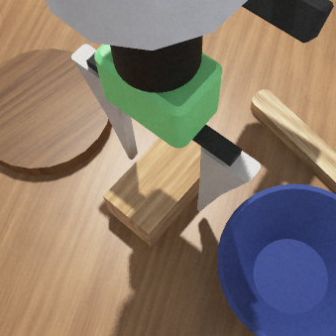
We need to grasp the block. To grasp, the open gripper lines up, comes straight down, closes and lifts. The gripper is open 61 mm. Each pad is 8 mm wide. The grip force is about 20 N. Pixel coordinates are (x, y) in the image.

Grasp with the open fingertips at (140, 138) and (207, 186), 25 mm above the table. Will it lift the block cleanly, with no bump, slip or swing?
Yes
